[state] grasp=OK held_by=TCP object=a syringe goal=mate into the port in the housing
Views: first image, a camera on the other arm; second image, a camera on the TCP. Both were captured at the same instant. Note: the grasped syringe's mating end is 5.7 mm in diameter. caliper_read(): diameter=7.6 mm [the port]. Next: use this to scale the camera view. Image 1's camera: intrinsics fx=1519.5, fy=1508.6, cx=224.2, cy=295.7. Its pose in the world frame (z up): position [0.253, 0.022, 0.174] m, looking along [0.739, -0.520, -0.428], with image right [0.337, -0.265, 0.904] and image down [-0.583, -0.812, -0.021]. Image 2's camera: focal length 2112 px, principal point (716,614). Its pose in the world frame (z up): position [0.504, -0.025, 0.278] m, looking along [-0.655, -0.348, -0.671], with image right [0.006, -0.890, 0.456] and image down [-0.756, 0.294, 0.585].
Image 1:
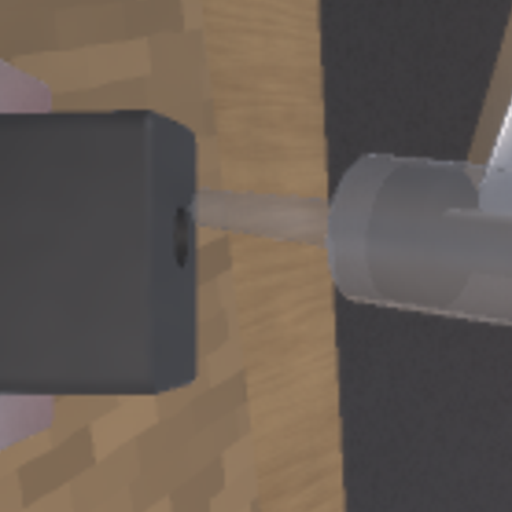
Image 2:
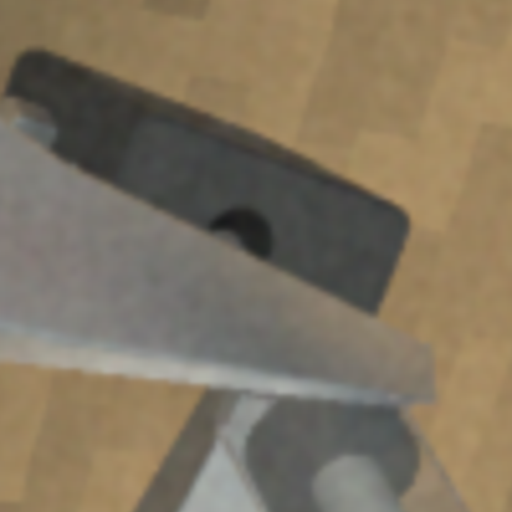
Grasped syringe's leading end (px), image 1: (201,207)
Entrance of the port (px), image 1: (181,237)
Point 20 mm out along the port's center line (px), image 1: (344,235)
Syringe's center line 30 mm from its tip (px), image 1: (422,235)
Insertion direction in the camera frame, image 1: [-0.98, 0.00, 0.20]
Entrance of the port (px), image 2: (239,243)
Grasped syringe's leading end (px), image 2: (216,247)
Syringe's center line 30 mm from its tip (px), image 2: (331,455)
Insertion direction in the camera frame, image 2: [-0.58, -0.38, 0.72]
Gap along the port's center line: 2.8 mm
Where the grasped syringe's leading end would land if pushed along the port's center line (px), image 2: (205,240)
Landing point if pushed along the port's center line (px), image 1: (179,207)
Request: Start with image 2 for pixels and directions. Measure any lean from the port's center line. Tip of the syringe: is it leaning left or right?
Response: Right.
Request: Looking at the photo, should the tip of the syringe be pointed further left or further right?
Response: It should be pointed further left.
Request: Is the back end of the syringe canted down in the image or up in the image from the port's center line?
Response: Down
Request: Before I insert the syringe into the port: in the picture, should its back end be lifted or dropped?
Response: Lifted
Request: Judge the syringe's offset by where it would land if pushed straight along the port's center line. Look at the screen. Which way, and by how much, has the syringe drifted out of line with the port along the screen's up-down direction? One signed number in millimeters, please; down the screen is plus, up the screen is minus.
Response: -1.0 mm
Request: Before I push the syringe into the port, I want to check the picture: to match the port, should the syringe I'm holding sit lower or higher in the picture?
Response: lower
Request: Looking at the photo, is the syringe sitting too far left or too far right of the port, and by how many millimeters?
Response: Too far left, 3.6 mm
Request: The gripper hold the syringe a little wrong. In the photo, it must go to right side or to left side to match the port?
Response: Right side
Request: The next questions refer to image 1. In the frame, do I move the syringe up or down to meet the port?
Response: down
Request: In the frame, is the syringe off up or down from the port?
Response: up
